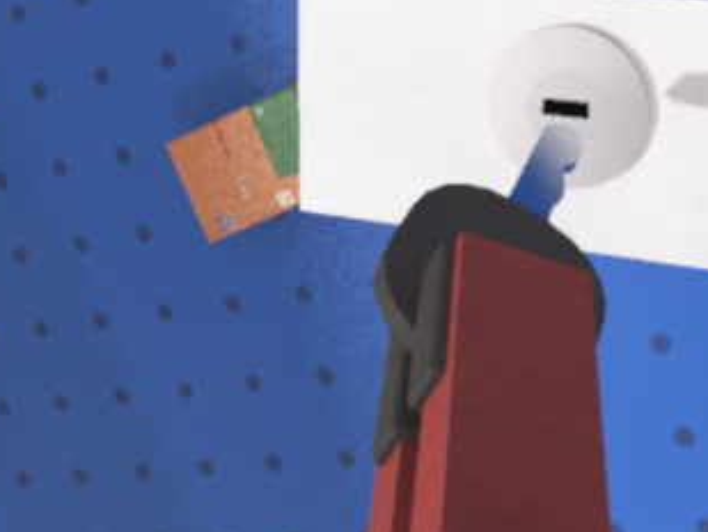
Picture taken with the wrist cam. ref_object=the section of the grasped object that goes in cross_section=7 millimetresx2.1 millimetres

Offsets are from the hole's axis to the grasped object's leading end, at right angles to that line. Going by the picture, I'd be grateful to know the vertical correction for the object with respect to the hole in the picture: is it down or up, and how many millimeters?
Up, 0.8 mm
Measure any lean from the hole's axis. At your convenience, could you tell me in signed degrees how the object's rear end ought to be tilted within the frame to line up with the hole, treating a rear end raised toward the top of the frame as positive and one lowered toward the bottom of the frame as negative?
+16°
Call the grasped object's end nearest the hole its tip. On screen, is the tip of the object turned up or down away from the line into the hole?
up
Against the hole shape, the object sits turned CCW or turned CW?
CW
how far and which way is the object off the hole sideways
3.0 mm right
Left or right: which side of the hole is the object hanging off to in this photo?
right
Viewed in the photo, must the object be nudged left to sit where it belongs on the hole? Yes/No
Yes
